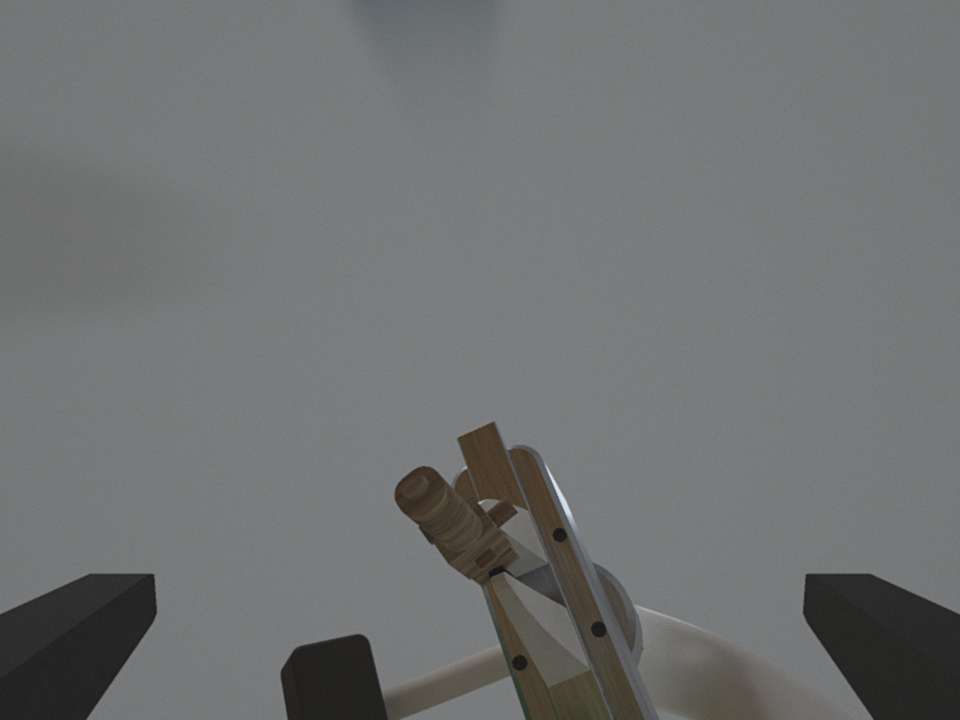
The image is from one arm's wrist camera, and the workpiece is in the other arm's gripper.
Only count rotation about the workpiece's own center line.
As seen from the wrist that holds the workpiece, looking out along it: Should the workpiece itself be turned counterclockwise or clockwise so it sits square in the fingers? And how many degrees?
17.0° counterclockwise
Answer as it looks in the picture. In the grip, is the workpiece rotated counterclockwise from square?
Yes
